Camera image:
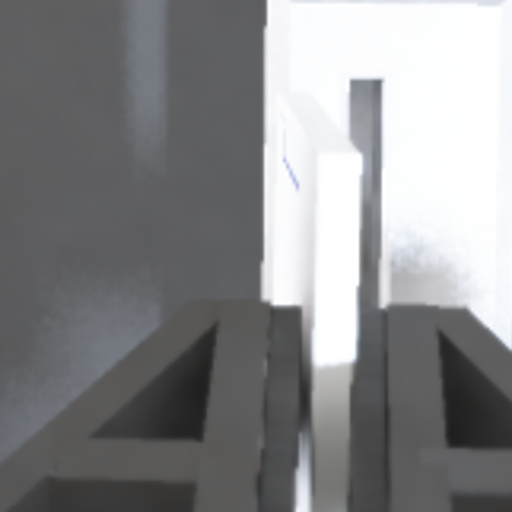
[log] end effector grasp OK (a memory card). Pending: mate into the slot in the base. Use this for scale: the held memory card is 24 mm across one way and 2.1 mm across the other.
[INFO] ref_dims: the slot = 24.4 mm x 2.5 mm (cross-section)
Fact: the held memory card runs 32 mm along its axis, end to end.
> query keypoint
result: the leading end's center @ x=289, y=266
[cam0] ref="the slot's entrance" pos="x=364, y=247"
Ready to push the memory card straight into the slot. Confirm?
Not yet. Swing the memory card's tail end 3° left and 4° up in the image, pivoting on its leading end. Shift the memory card 5.5 mm right. Then slide it straight in.
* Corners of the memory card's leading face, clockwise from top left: x=277, y=90, x=309, y=90, x=300, y=438, x=270, y=438
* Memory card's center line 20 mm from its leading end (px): x=313, y=335
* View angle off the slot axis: 7°
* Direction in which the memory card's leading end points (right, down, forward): [-0.07, -0.14, 0.99]
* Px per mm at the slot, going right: 13.9
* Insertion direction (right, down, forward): [-0.02, -0.07, 1.00]

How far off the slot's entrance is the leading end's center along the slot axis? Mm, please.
Hard to tell when looking along the axis: roughly 0 to 10 mm. A look from the side would settle it.
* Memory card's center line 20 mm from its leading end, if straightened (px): x=293, y=309
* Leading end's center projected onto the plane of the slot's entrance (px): x=288, y=254
